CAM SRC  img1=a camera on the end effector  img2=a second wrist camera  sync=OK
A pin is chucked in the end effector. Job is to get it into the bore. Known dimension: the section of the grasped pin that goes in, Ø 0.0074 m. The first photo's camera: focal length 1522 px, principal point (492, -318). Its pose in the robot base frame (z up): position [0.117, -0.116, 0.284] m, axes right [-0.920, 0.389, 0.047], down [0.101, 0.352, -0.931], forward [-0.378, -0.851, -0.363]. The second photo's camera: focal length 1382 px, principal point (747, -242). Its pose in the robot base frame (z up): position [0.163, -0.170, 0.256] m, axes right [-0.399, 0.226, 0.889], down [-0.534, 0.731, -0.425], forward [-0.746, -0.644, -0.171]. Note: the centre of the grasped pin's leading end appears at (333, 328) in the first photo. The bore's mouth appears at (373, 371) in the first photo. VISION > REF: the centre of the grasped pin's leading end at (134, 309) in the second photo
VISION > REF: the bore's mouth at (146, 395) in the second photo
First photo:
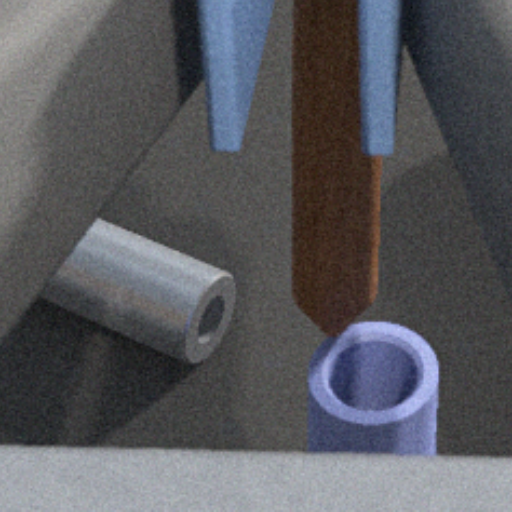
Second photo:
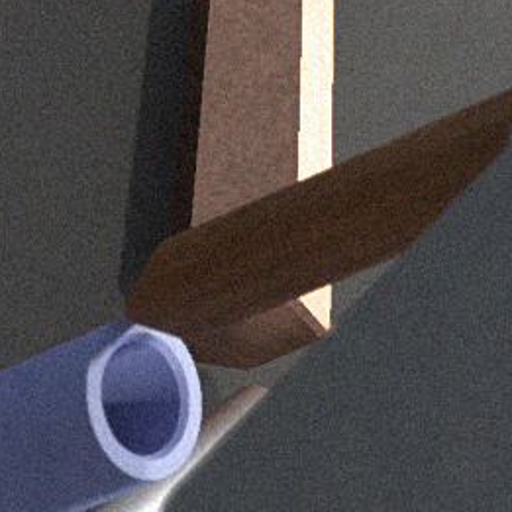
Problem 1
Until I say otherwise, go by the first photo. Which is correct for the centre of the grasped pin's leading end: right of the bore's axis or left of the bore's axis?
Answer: left
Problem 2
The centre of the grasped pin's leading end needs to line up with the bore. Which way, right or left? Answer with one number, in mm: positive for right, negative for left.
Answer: +3
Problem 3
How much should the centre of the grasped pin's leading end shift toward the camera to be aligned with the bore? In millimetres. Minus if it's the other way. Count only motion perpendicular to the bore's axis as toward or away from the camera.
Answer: +5
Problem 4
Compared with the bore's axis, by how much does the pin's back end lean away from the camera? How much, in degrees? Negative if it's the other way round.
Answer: 0
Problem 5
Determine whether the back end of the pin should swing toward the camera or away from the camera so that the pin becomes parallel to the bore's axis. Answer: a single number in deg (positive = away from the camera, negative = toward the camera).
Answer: 0
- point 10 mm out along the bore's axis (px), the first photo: (375, 277)
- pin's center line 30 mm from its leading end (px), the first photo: (338, 38)
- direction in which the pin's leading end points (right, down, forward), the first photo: [-0.05, 0.93, 0.37]
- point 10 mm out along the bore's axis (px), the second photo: (265, 344)
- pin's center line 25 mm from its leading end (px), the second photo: (432, 181)
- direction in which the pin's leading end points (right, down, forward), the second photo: [-0.89, 0.42, 0.17]
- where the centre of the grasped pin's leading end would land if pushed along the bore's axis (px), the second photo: (133, 310)
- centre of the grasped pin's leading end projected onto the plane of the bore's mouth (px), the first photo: (333, 329)
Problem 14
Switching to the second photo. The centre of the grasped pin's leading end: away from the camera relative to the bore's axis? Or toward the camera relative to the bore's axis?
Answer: away
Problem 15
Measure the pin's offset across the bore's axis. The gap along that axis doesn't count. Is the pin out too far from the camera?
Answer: Yes
